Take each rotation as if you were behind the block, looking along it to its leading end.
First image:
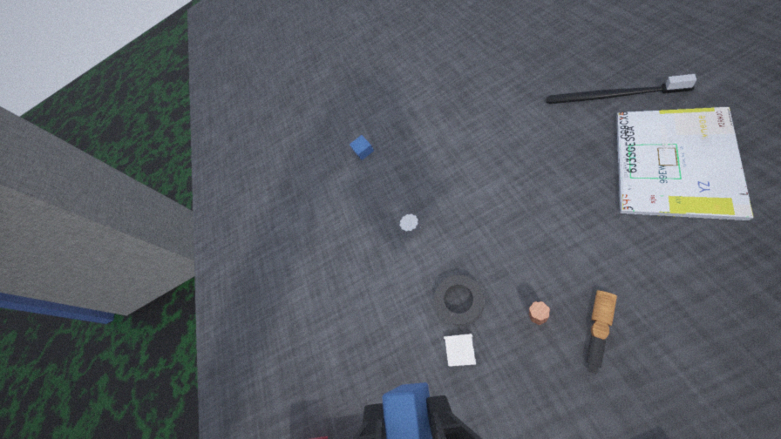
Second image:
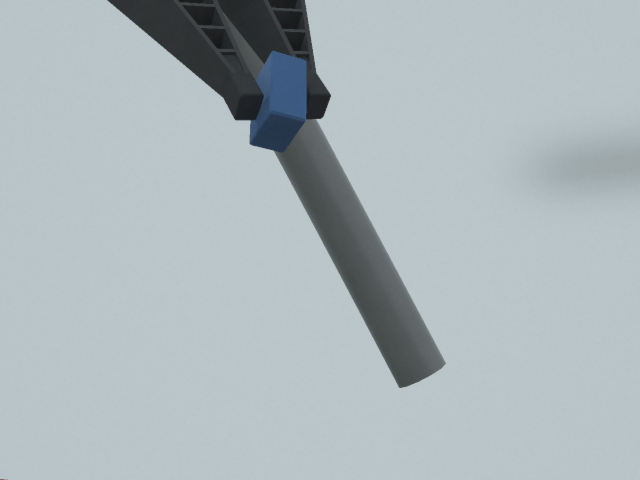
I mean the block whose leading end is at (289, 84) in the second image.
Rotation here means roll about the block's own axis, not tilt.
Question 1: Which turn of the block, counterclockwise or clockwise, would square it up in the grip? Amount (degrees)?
17° clockwise

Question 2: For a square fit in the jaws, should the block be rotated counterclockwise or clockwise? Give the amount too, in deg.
17° clockwise
